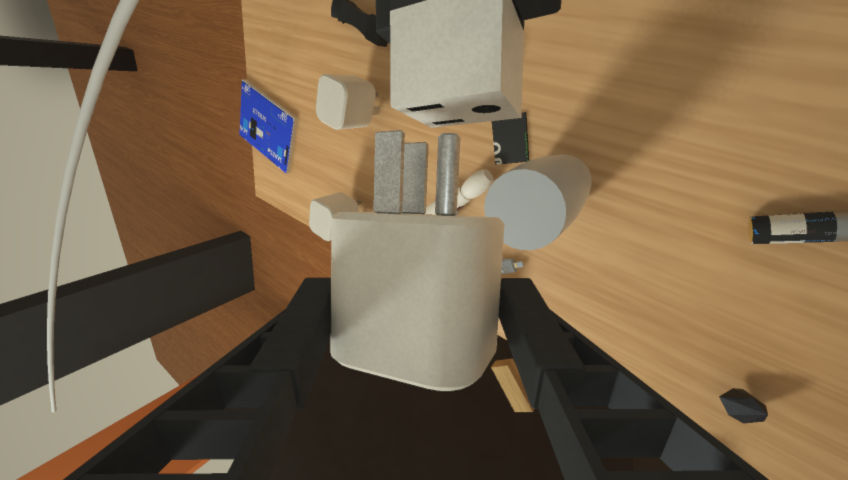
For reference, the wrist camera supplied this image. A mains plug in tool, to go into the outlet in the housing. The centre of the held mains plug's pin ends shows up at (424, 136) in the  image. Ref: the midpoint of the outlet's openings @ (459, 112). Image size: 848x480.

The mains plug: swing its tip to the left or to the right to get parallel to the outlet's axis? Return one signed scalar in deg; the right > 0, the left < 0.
-2
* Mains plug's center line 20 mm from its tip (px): (421, 226)
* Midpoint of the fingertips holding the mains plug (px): (418, 294)
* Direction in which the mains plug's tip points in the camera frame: [0.04, -0.99, -0.11]
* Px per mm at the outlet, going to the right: 4.7
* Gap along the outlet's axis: 4.6 mm
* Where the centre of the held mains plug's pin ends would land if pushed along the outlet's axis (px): (424, 114)
